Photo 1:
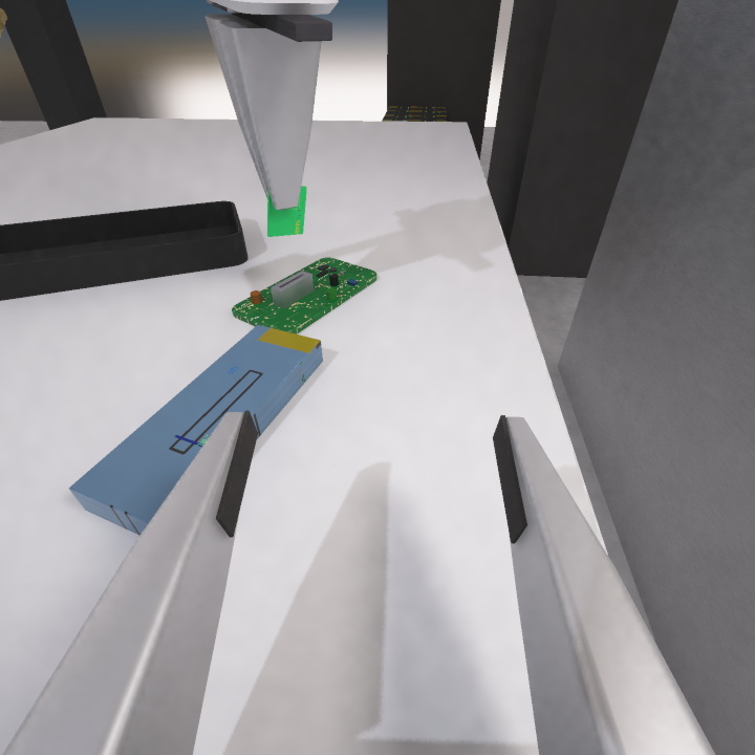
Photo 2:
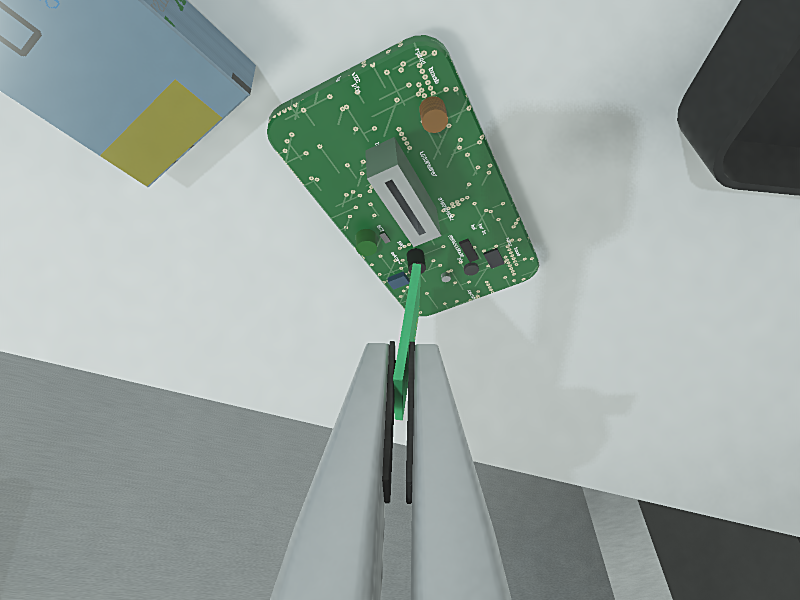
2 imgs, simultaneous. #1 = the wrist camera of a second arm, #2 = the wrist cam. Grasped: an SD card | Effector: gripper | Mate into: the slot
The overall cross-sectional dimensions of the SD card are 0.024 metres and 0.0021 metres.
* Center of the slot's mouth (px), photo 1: (291, 280)
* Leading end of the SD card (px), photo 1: (285, 234)
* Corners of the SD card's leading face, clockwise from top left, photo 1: (267, 235), (301, 232), (303, 234), (268, 237)
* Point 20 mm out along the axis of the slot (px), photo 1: (288, 253)
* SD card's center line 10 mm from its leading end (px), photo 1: (286, 220)
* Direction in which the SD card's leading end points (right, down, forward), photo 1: [-0.20, 0.66, 0.73]
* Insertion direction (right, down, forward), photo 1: [0.01, 0.77, 0.64]
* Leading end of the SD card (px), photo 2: (416, 290)
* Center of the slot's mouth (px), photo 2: (406, 208)
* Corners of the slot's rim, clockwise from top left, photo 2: (384, 182), (391, 179), (426, 232), (419, 235)
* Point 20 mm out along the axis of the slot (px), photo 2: (412, 255)
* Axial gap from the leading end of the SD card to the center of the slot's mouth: 33 mm
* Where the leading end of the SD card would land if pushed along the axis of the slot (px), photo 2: (406, 209)
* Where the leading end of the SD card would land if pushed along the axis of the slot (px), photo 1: (292, 280)
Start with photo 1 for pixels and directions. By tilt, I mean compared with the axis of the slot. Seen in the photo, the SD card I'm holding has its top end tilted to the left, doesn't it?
No
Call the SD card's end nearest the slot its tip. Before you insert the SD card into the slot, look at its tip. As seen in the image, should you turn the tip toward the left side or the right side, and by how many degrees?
The right side, 9.8 degrees
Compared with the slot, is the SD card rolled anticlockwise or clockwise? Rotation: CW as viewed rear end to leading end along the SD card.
Clockwise
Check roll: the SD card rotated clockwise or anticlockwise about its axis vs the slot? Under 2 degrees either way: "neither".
Clockwise
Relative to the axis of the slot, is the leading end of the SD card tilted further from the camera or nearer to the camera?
Further
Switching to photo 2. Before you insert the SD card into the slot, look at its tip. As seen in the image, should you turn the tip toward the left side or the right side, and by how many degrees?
The left side, 13.4 degrees
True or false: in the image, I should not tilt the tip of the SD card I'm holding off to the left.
False
